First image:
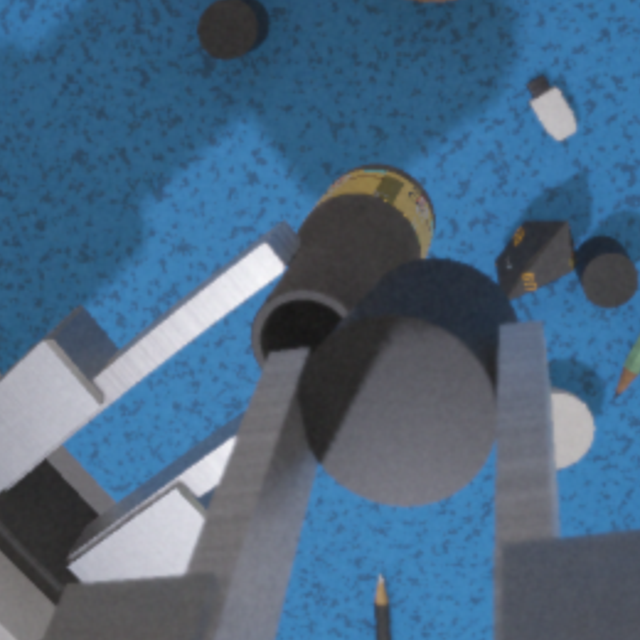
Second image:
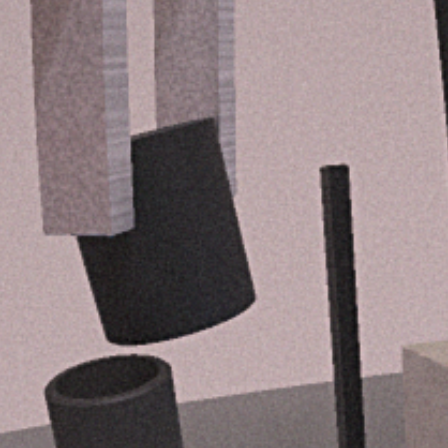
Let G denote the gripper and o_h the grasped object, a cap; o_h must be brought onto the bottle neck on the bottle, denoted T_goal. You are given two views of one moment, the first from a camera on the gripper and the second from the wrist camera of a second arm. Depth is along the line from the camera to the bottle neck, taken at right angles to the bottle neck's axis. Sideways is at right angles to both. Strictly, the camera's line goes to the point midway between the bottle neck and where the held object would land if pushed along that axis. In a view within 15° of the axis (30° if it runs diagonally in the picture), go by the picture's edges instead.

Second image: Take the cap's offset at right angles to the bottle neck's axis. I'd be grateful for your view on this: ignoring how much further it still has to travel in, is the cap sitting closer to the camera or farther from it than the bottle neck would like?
farther

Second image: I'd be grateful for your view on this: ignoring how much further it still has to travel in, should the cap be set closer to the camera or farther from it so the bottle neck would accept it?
closer

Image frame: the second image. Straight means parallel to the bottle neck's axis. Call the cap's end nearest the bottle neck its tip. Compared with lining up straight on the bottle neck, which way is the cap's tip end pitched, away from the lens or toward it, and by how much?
Toward the lens, 3°

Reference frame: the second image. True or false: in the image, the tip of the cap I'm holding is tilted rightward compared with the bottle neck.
True

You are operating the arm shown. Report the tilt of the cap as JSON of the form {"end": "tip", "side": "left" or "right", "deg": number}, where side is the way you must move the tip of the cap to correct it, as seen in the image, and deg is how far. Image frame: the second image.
{"end": "tip", "side": "left", "deg": 7}

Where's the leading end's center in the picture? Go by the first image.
(438, 339)

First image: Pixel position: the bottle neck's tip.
(307, 345)

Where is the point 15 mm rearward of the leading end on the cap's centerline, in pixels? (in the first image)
(417, 375)

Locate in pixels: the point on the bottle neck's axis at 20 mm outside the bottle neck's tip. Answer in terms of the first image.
(270, 413)

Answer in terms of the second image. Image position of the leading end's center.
(180, 317)

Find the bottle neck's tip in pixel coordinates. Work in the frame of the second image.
(107, 376)

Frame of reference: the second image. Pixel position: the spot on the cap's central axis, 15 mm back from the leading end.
(155, 222)

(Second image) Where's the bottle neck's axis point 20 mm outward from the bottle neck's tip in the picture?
(83, 232)

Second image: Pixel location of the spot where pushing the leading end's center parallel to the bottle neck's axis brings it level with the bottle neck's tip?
(182, 328)

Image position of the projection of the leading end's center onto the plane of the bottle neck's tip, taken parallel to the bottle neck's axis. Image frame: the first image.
(439, 333)
